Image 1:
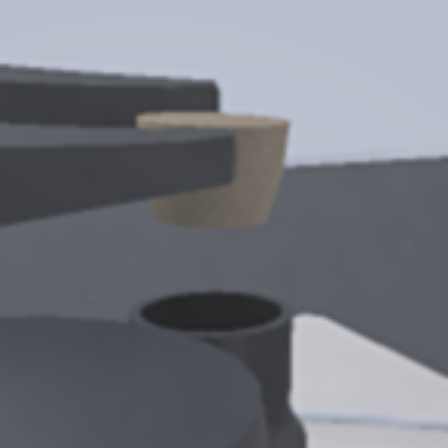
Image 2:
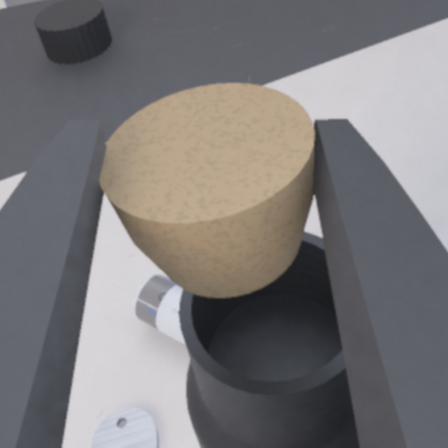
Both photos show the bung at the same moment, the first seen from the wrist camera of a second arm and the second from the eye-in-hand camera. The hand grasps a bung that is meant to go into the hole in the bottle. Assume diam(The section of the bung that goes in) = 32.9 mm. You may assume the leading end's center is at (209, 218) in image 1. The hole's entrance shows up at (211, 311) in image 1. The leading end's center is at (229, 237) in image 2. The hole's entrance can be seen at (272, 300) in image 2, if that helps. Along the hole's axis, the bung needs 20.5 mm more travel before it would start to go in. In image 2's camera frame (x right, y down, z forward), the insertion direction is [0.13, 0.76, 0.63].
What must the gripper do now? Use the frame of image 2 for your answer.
Tilt the bung's tail end 3° right and 3° closer to the camera, pivoting on its leading end. Shift the bung 6.3 mm right and 0.8 mm closer to the camera. Then slide it straight in.
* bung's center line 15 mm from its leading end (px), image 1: (212, 152)
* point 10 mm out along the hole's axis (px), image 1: (210, 269)
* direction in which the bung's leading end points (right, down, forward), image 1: [-0.02, 0.92, 0.39]
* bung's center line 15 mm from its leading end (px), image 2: (213, 176)
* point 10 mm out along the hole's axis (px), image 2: (268, 270)
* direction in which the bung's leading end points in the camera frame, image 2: [0.19, 0.79, 0.59]
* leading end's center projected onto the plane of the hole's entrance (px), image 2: (241, 302)
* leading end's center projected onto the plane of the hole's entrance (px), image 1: (210, 303)
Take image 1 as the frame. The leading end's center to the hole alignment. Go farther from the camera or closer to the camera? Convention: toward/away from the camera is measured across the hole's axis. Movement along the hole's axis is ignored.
closer
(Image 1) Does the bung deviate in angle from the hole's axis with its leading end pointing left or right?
left
